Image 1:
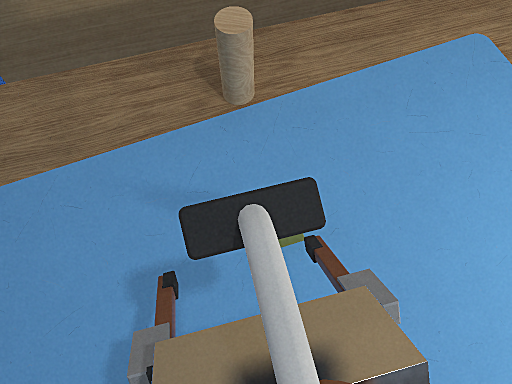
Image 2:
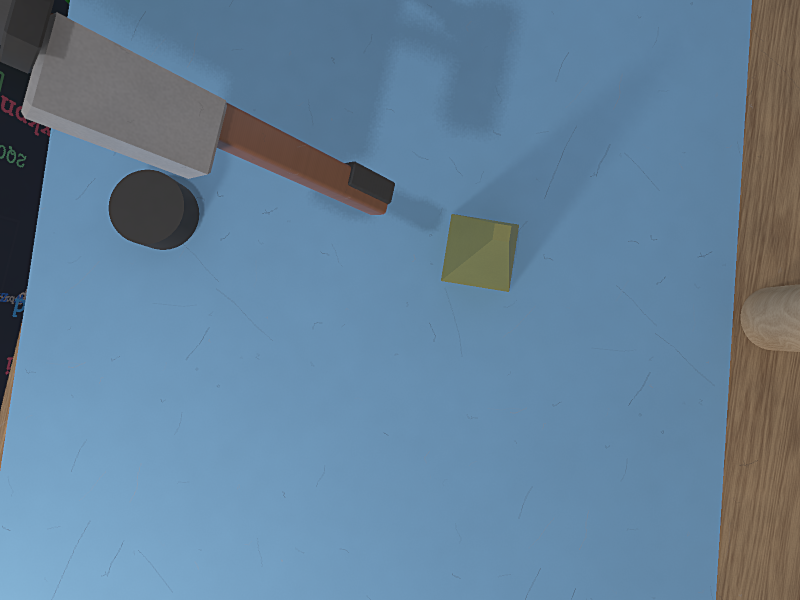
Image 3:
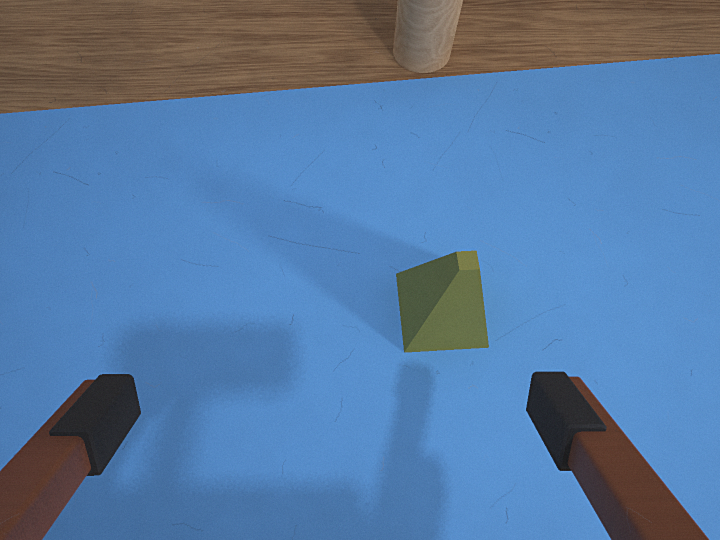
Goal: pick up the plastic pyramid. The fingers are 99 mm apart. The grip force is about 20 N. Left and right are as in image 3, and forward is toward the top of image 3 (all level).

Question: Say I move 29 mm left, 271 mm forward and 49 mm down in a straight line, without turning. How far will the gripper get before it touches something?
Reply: About 220 mm
